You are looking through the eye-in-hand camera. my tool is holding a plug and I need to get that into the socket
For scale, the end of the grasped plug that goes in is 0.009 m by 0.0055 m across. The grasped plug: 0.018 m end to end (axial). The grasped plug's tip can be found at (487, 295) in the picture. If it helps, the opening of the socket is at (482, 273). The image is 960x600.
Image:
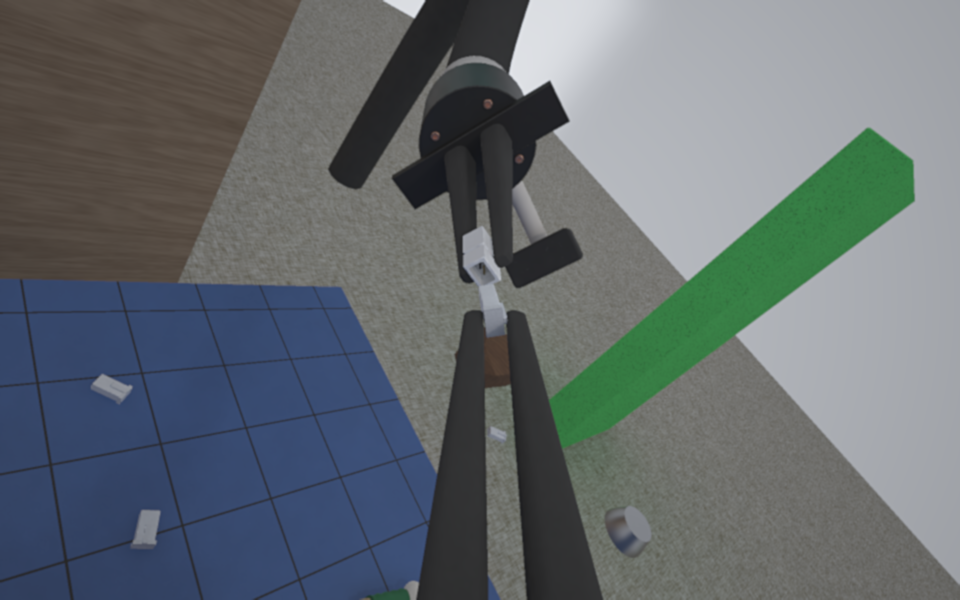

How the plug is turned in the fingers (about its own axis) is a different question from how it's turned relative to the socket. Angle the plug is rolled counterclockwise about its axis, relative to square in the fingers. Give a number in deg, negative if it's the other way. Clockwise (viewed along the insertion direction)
7

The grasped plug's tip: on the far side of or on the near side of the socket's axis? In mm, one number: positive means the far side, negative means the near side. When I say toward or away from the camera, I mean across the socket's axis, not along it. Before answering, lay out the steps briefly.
Leading end at (487, 295), socket at (482, 273)
Gap along the axis ≈ 11.7 mm
Pushed straight in, it lands at (485, 276)
Its miss has a component of 3.0 px to the far side
Scale that way ≈ 2.22 px/mm
Offset = 3.0 / 2.22 = 1.4 mm
=> 1.4

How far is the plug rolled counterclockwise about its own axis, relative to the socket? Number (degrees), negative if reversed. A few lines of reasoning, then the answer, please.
Across its leading end, its midline runs from (479, 297) to (494, 294)
Matched to the socket, that would run from (480, 299) to (493, 291)
So it's rolled about 25° clockwise
=> -25

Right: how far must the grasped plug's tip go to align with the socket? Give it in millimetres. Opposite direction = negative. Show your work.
Leading end at (487, 295), socket at (482, 273)
Gap along the axis ≈ 11.7 mm
Pushed straight in, it lands at (485, 276)
Its miss has a component of 3.2 px right
Scale that way ≈ 2.71 px/mm
Offset = 3.2 / 2.71 = 1.2 mm
=> -1.2

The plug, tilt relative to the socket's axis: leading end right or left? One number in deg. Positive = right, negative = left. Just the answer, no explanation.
-6

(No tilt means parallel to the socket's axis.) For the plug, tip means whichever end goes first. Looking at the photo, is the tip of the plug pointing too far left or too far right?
It's pointing too far left.

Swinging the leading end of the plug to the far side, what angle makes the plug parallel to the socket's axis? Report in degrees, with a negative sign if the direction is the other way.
-8

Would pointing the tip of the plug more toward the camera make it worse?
No
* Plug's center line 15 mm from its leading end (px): (493, 317)
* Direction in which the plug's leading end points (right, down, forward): [-0.11, -0.48, 0.87]
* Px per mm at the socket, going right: 2.7
